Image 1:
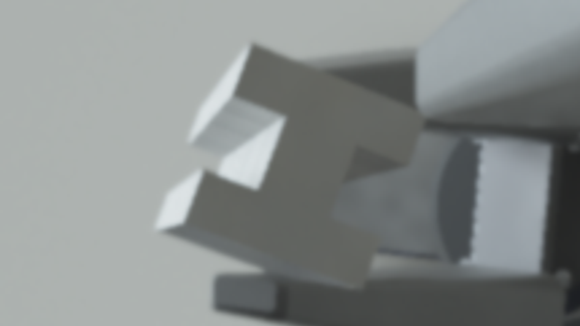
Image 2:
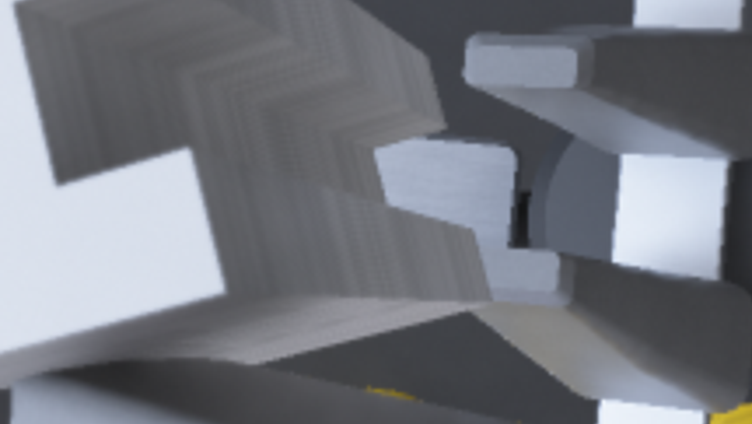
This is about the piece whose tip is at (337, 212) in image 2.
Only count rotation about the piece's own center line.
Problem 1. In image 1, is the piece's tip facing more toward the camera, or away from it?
Toward
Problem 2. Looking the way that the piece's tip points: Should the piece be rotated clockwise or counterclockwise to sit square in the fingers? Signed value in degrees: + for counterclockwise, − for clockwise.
-16
